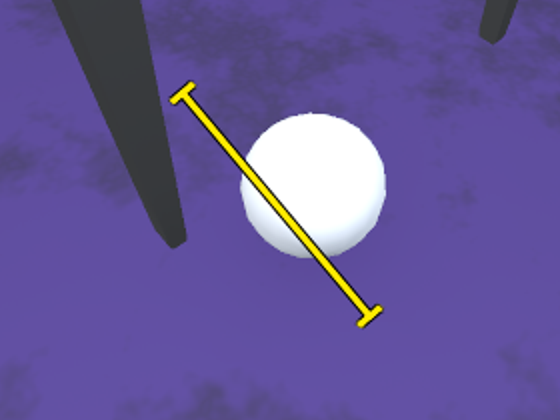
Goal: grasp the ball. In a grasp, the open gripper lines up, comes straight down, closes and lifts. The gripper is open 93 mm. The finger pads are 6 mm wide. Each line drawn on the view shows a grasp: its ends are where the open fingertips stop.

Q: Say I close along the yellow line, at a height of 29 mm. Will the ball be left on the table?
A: Yes.
